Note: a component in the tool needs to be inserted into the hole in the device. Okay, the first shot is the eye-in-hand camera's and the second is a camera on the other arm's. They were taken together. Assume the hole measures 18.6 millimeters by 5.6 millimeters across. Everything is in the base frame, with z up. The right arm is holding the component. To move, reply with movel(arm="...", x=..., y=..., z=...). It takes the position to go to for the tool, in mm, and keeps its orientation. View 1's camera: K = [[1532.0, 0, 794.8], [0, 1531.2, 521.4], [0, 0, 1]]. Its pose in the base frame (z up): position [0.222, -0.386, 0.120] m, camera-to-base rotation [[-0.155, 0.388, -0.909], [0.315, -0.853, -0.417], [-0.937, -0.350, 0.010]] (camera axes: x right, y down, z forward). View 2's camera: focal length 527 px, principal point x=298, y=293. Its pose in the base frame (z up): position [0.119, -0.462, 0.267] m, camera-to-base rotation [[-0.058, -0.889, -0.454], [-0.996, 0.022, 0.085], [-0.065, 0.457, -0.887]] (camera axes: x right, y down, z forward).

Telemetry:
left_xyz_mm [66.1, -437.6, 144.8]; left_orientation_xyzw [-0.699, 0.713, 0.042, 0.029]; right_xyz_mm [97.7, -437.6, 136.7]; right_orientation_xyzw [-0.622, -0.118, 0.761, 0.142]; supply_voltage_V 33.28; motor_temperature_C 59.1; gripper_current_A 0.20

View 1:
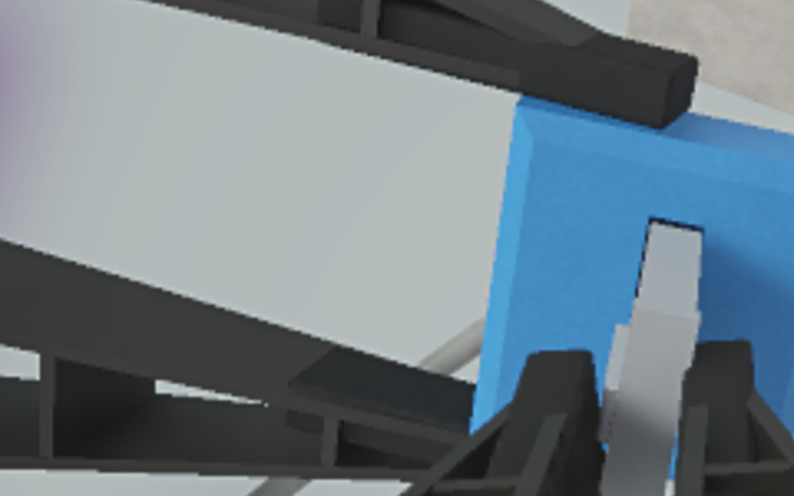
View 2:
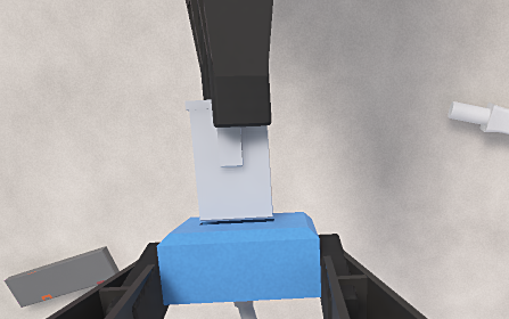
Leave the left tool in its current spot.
movel(arm="left", x=66.1, y=-437.6, z=144.8)
